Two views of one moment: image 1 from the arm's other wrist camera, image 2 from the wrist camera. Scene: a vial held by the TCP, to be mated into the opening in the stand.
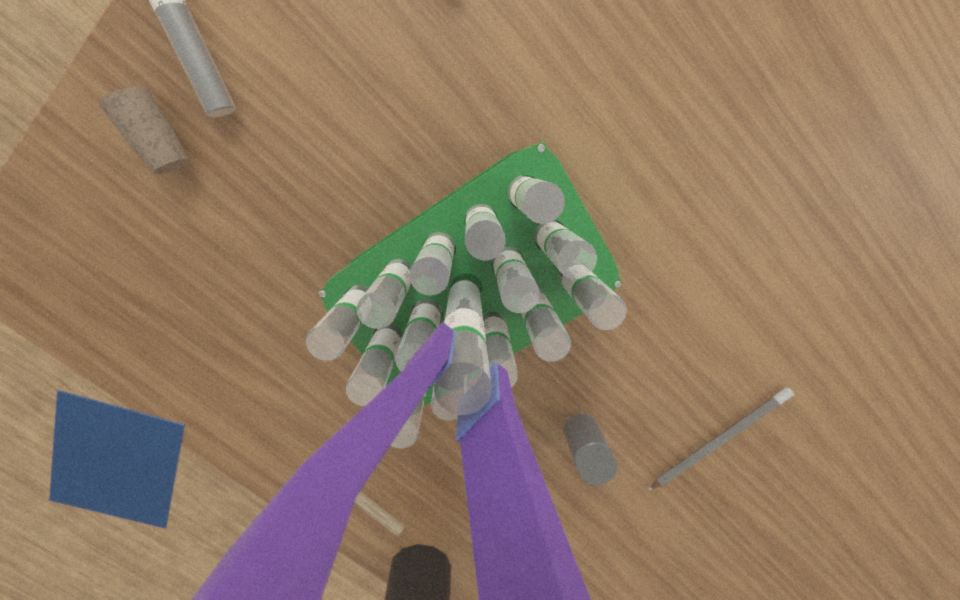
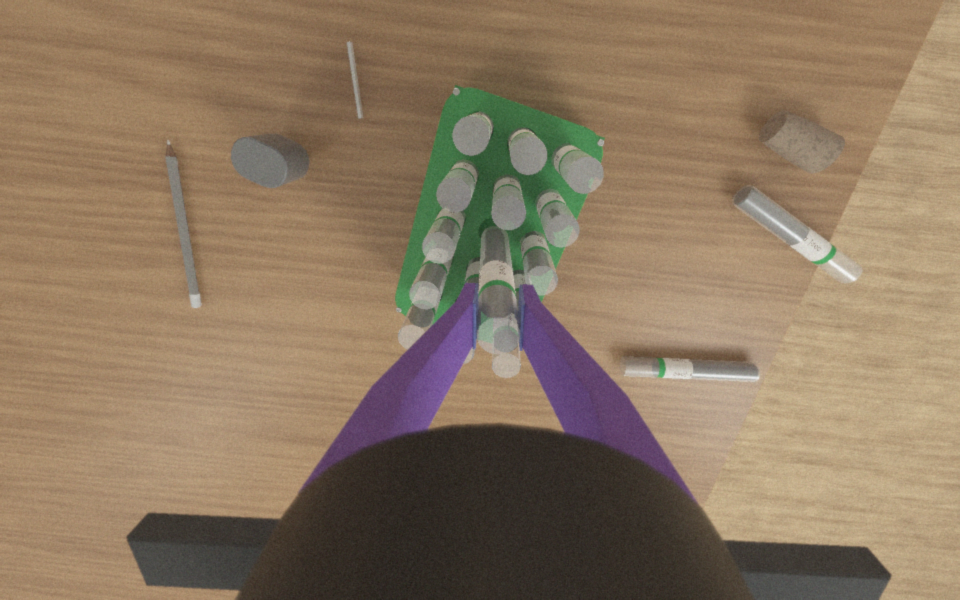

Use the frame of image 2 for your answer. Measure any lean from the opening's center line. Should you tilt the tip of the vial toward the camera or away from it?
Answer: away
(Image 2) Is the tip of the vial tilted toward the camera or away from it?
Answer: toward
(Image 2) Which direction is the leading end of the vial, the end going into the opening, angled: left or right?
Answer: left
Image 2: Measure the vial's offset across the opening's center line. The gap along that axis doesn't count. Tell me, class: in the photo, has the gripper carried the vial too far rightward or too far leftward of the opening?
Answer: It has carried it too far rightward.
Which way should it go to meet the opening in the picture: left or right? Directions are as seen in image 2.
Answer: Left
